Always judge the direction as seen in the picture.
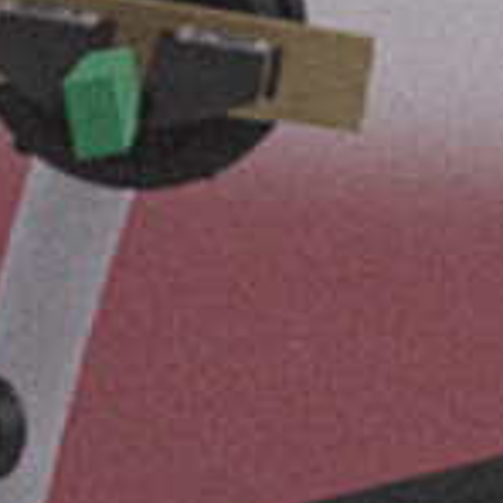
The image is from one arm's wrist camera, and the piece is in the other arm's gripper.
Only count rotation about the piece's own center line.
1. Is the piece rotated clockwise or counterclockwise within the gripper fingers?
Counterclockwise
